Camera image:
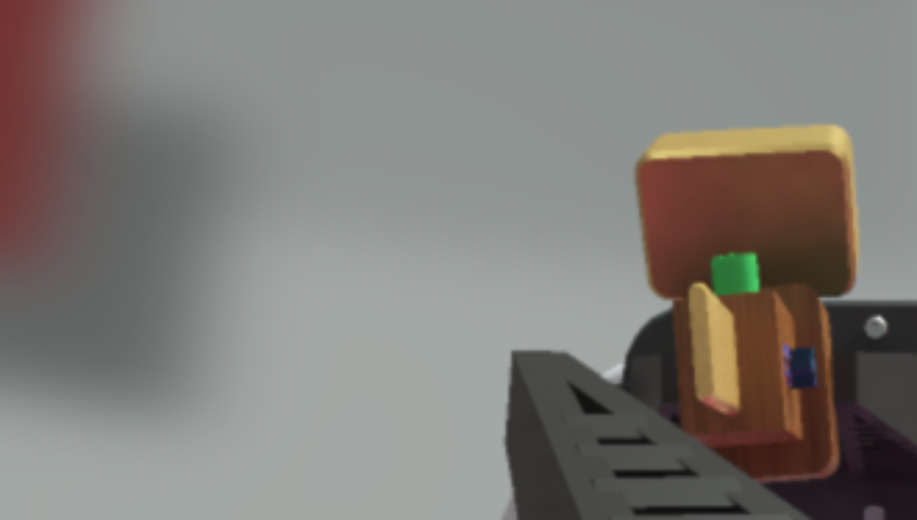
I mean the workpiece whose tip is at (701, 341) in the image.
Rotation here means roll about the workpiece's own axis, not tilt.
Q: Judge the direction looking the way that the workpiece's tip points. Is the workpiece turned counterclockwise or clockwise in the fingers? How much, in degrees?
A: Clockwise, 5°
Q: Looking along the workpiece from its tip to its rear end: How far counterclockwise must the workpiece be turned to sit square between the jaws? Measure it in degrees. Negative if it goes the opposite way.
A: -5
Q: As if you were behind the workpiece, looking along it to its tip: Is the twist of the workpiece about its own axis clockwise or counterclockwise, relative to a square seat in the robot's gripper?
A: Clockwise
